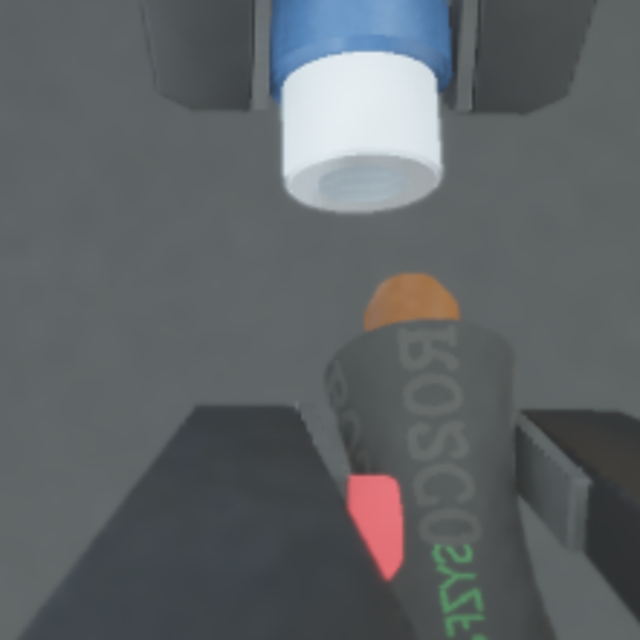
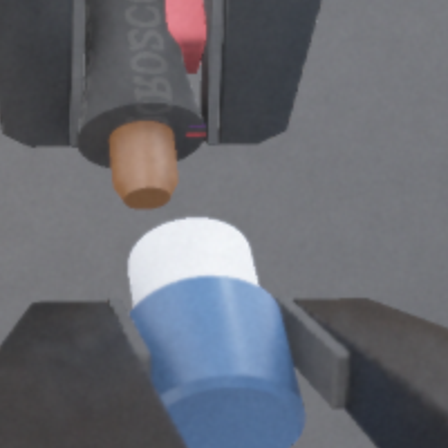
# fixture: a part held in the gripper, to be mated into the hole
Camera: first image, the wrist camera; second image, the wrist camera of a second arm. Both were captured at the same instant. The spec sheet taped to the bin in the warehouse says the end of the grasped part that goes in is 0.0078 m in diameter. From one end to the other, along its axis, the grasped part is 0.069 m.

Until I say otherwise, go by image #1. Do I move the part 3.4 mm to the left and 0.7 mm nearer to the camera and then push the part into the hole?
Not yet. Swing the part's back end 4° to the left and 18° further from the camera, pivoting on its tip. Then make that move, and push it straight in.
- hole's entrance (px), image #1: (362, 184)
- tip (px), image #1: (408, 293)
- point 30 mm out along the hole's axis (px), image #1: (377, 521)
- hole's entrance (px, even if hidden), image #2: (188, 259)
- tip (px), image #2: (147, 198)
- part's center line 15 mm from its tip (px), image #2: (136, 93)
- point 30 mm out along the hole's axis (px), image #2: (156, 93)
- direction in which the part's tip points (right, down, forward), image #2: [0.01, 0.88, -0.47]
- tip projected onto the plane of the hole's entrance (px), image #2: (157, 260)
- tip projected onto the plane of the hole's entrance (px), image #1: (402, 185)
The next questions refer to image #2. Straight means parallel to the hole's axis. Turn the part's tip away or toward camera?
toward
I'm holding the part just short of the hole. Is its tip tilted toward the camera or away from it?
Away from the camera.
